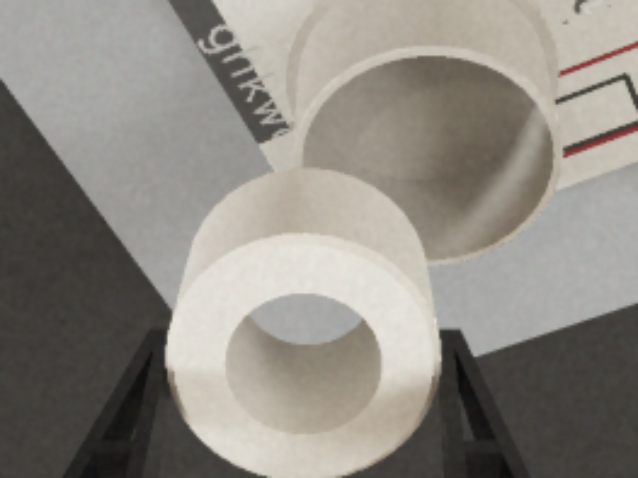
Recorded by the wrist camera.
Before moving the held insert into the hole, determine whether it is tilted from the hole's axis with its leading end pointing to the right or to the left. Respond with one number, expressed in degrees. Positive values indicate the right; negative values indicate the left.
-1
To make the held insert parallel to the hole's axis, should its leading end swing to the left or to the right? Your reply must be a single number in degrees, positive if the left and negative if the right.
-1
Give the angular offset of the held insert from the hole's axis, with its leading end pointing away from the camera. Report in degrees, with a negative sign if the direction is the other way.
17
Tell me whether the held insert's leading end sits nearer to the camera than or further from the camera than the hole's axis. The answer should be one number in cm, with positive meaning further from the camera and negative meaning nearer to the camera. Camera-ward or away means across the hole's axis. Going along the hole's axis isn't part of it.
0.8
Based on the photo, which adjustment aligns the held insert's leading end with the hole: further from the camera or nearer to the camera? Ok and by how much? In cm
0.8 cm nearer
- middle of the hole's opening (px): (427, 164)
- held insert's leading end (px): (307, 282)
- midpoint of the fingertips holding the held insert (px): (305, 340)
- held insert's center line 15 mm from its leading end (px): (305, 327)
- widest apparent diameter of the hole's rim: 251 px
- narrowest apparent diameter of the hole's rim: 204 px
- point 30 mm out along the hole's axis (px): (437, 295)
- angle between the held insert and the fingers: 17°
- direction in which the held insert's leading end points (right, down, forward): [-0.02, -0.33, 0.94]
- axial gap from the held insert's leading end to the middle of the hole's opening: 1.7 cm
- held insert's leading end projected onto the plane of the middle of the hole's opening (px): (310, 208)
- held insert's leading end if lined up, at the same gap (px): (432, 236)
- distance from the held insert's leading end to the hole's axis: 2.0 cm
